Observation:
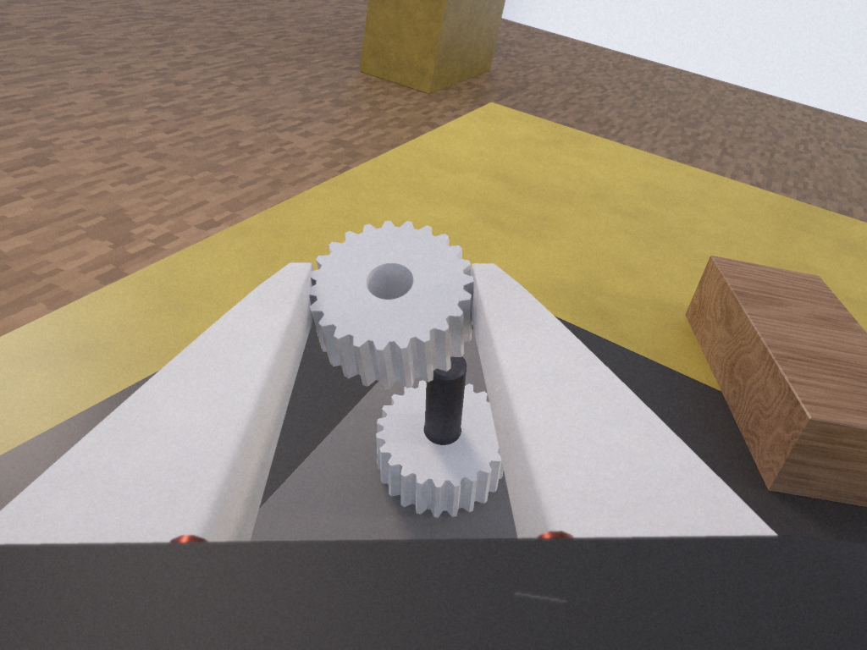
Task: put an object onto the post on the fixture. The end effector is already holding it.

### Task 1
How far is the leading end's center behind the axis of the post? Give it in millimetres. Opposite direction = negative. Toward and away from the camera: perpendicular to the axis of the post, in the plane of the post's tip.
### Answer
0.1
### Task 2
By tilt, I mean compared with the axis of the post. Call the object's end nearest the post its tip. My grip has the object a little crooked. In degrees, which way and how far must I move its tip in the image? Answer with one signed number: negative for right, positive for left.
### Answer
4°
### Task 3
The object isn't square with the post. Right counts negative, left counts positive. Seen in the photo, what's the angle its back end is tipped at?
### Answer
4°
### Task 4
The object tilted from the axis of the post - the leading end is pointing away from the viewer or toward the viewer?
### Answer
Away
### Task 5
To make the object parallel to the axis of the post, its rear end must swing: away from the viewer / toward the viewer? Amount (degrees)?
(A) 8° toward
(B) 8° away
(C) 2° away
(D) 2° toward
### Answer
B
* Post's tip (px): (447, 363)
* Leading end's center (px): (395, 323)
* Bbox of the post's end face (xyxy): [430, 350, 463, 376]
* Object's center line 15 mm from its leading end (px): (390, 285)
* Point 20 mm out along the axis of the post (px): (450, 310)
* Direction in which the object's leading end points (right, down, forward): [0.04, 0.59, 0.80]
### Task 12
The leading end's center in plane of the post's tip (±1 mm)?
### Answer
No
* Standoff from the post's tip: 14.9 mm
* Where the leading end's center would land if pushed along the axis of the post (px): (396, 361)
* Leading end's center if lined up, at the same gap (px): (449, 324)
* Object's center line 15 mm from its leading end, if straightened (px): (395, 279)
